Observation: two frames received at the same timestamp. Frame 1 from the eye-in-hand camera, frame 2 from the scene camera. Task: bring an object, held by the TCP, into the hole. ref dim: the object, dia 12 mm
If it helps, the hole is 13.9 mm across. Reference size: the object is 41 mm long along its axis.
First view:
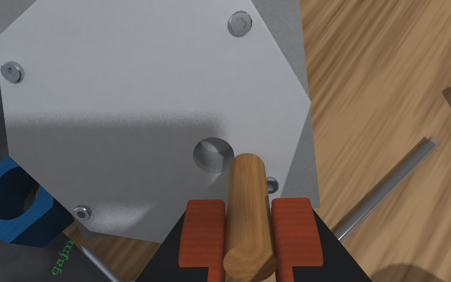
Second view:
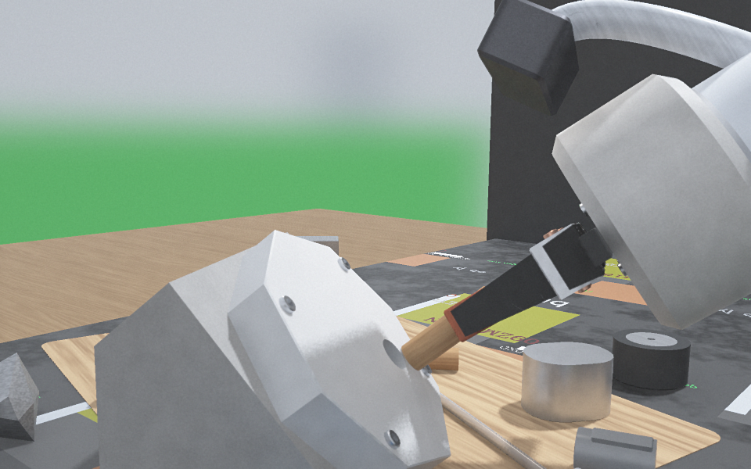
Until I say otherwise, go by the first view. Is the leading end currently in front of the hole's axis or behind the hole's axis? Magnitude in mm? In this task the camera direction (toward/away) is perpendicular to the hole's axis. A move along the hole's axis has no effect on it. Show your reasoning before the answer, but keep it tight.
The first view: leading end at (247, 168), hole at (213, 155)
The second view: leading end at (410, 357), hole at (394, 354)
Let g be the gap along the axis, d the offset away from the first view's camera, and s the offset to the right in the first view
s ≈ 11.5 mm
In the first view it looks 2.5 mm out along the axis: 0.49 g + 0.87 d - 0.09 s = 2.5
In the second view it looks 4.5 mm out along the axis: 0.94 g - 0.04 d + 0.33 s = 4.5
Solving: g = 0.9 mm, d = 3.6 mm
So: Behind, 3.6 mm
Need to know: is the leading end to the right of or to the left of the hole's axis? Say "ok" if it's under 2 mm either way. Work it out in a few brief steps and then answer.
Leading end at (247, 168), hole at (213, 155)
Gap along the axis ≈ 0.9 mm
Pushed straight in, it lands at (247, 167)
Its miss has a component of 34.1 px to the right
Scale that way ≈ 2.97 px/mm
Offset = 34.1 / 2.97 = 11.5 mm
So: Right
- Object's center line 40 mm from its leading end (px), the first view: (249, 260)
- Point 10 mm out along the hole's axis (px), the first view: (211, 171)
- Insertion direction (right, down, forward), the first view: [0.05, -0.44, 0.90]
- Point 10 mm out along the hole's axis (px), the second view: (414, 339)
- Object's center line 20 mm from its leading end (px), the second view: (450, 329)
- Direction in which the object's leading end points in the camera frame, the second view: [-0.76, 0.60, 0.26]
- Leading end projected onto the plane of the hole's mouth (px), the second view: (409, 359)
